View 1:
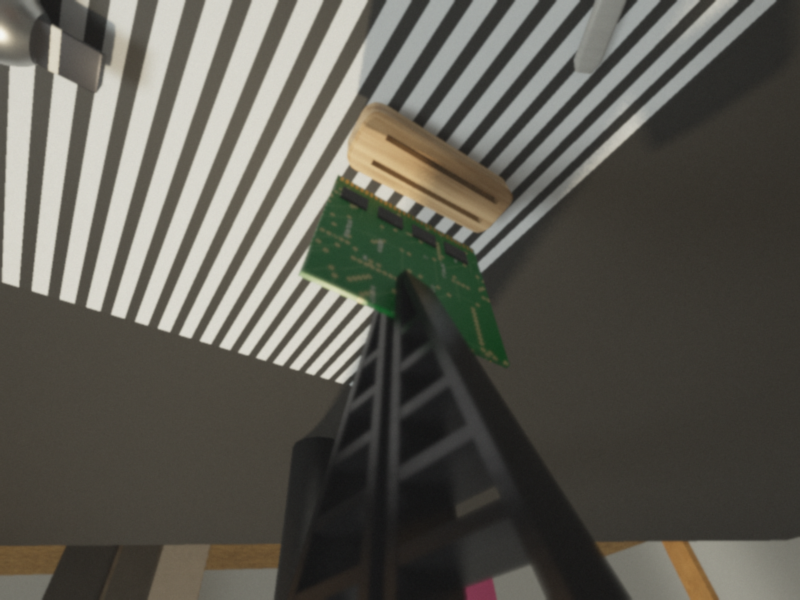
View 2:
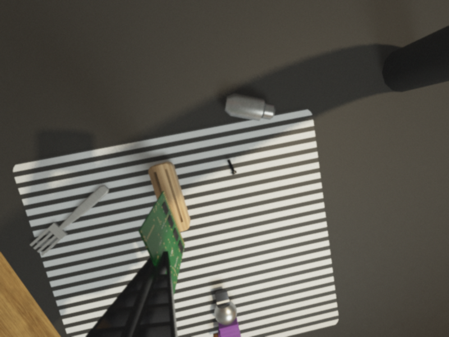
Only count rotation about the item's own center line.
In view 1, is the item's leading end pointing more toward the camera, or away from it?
Away
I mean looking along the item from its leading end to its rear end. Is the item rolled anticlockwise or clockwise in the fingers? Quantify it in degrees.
Clockwise, 10.5°
